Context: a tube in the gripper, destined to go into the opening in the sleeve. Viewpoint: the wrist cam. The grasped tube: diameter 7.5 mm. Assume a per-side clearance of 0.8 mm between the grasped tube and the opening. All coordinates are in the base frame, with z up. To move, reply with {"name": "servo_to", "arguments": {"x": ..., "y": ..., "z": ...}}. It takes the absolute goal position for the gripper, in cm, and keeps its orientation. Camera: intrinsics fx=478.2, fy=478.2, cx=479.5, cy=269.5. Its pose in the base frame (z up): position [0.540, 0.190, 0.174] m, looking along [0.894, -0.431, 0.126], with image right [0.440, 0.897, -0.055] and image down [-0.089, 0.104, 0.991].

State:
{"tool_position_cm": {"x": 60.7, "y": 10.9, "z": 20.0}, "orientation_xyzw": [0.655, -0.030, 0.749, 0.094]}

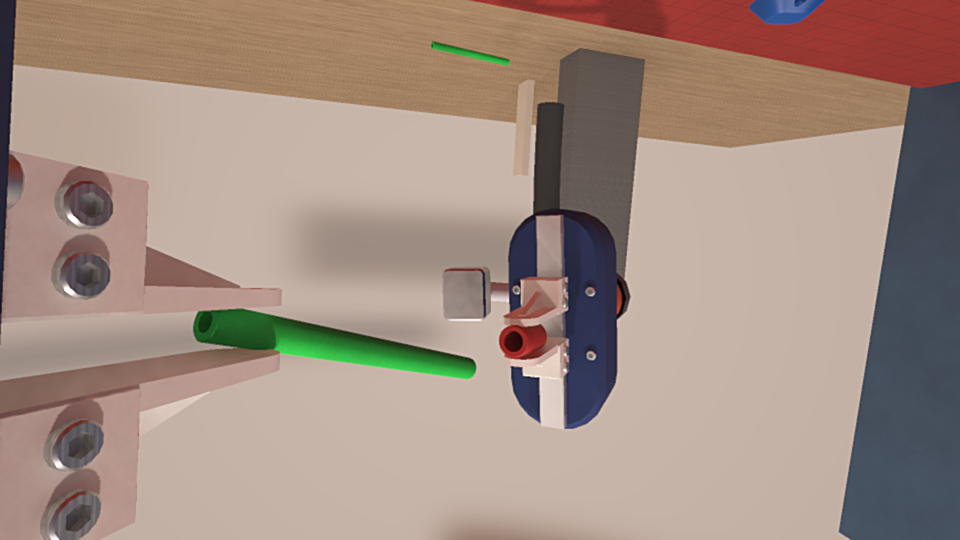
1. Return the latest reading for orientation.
[0.655, -0.030, 0.749, 0.094]

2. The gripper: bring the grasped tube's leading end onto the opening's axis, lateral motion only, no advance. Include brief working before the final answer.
Now at {"x": 60.7, "y": 10.9, "z": 20.0}
Move by {"x": 0.1, "y": -0.1, "z": -0.5}
x: 60.7 + 0.1 = 60.8
y: 10.9 - 0.1 = 10.8
z: 20.0 - 0.5 = 19.5
Answer: {"name": "servo_to", "arguments": {"x": 60.8, "y": 10.8, "z": 19.5}}
